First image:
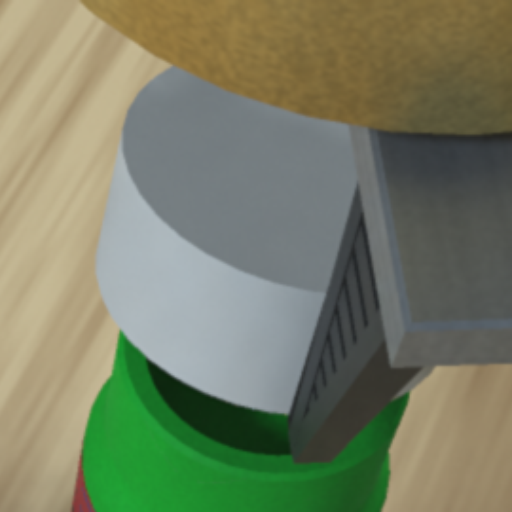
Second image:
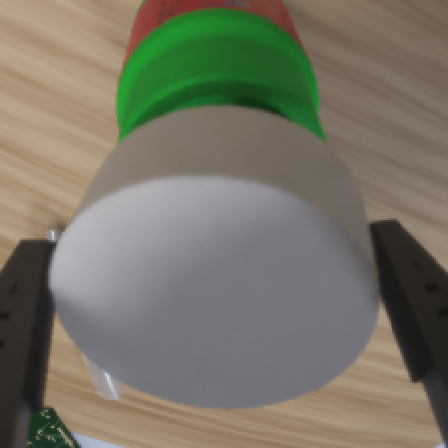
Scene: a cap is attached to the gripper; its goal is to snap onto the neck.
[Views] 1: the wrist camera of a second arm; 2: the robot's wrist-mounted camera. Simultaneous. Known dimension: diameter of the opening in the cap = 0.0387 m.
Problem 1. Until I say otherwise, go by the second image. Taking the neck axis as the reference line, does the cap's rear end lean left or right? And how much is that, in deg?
Left, 7 degrees

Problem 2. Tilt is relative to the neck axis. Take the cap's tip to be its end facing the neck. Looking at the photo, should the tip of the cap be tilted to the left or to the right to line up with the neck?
To the left.

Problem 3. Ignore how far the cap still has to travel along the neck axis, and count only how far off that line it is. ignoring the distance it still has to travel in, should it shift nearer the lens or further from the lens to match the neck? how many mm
nearer the lens, 1 mm

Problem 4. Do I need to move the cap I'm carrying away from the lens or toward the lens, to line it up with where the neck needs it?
I need to move it toward the lens.

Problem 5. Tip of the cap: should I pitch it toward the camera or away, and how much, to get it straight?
Toward, 5°

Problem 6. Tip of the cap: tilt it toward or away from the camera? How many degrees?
Toward, 5°

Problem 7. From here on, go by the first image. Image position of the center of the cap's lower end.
(273,286)

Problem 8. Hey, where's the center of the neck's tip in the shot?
(265,355)

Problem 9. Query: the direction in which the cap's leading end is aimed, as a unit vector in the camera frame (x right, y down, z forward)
[-0.11, 0.63, 0.77]

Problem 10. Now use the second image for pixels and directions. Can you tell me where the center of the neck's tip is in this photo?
(222,172)

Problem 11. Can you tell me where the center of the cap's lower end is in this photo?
(224,230)

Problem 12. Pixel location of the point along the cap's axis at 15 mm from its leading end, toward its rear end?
(213,296)

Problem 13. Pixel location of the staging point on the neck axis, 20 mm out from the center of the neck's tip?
(227,253)

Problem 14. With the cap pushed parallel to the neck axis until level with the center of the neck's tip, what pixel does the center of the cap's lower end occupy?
(221,179)

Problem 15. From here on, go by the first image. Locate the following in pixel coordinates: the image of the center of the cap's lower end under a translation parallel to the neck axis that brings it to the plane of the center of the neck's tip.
(254,354)
